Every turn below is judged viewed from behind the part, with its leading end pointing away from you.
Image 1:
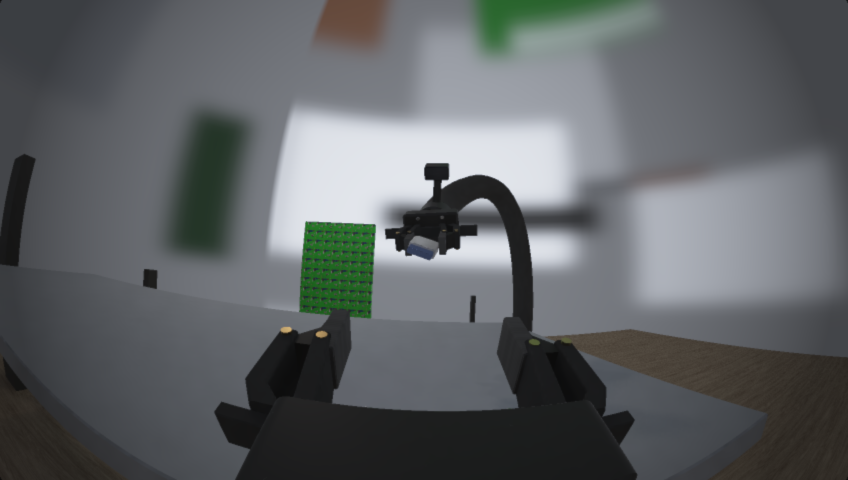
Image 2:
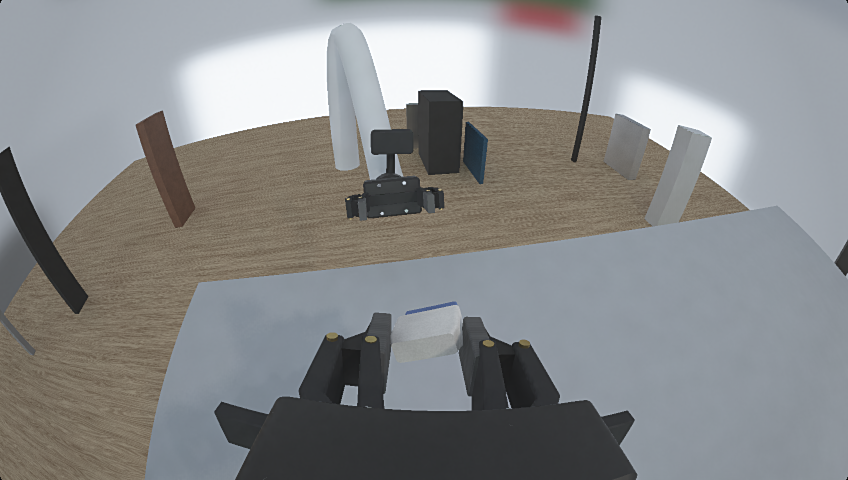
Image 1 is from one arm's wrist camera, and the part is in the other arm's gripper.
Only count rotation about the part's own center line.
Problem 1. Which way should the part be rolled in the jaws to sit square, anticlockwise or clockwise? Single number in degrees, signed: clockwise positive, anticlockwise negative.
19
